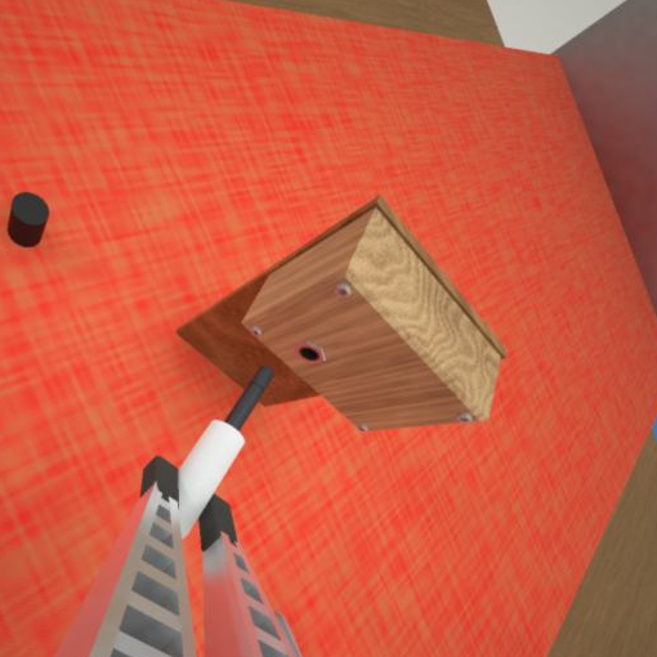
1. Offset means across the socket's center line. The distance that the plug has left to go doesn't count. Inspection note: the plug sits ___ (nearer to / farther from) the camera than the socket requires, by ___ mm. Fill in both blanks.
Nearer to, 6.5 mm

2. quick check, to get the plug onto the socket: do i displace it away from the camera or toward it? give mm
away from the camera, 6.5 mm

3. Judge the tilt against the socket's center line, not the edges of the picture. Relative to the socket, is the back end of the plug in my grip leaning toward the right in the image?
No

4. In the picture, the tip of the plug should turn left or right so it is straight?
left

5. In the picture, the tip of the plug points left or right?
right

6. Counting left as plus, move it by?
-11.4 mm

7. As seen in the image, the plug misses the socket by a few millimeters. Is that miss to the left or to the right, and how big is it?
To the left, 11.4 mm

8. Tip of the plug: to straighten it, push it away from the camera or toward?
Toward

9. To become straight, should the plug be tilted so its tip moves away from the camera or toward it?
It should be tilted so its tip moves toward the camera.

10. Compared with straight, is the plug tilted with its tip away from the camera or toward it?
It's tilted with its tip away from the camera.
